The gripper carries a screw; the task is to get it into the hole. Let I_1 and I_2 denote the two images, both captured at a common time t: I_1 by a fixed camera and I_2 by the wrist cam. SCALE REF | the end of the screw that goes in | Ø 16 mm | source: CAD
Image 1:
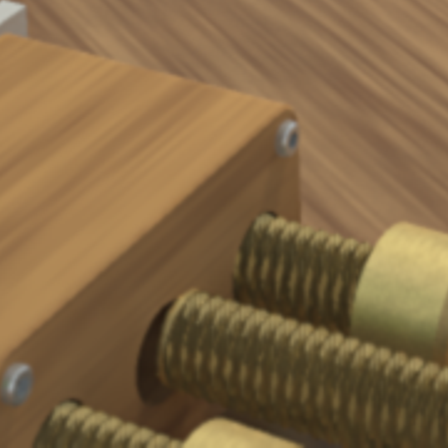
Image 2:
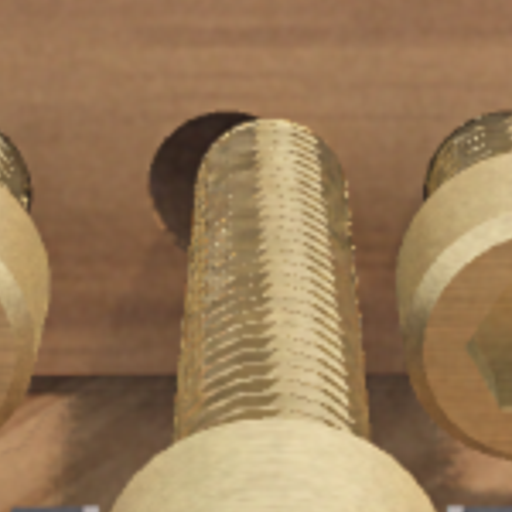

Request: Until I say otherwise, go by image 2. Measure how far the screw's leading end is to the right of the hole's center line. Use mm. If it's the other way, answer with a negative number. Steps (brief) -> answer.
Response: Tip at (270, 189), hole at (227, 188)
Gap along the axis ≈ 0.2 mm
Pushed straight in, it lands at (270, 189)
Its miss has a component of 42.8 px to the right
Scale that way ≈ 9.65 px/mm
Offset = 42.8 / 9.65 = 4.4 mm
Answer: 4.4
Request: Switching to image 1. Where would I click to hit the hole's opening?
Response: (165, 352)
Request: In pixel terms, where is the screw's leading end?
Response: (181, 338)
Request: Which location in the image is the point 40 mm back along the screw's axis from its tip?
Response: (418, 415)
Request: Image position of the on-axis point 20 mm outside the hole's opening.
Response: (280, 391)
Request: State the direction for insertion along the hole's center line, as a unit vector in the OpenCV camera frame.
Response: [-0.83, -0.16, 0.54]
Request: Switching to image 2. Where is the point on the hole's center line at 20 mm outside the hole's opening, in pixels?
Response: (223, 264)
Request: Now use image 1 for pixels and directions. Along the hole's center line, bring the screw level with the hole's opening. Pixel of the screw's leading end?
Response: (180, 338)
